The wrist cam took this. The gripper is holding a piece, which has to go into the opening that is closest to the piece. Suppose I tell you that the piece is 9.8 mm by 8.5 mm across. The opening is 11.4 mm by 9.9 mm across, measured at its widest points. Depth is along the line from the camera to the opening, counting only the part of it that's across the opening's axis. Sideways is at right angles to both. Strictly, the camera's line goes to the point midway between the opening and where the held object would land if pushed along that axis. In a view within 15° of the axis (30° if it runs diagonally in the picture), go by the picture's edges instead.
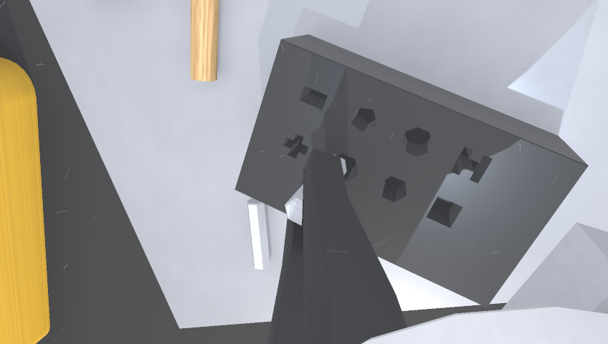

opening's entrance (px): [343, 167]
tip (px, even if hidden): [335, 165]
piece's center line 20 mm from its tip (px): [319, 186]
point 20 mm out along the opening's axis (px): [332, 186]
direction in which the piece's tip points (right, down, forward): [0.36, -0.38, 0.85]
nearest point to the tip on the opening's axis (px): [342, 168]
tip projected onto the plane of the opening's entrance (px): [336, 164]
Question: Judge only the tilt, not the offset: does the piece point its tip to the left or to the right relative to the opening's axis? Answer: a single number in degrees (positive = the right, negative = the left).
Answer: 3.0
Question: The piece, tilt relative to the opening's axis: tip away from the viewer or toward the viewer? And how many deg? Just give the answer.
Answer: 5.0° toward
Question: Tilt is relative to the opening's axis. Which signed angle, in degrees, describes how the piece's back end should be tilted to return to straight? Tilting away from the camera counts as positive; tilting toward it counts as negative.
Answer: -5.0°
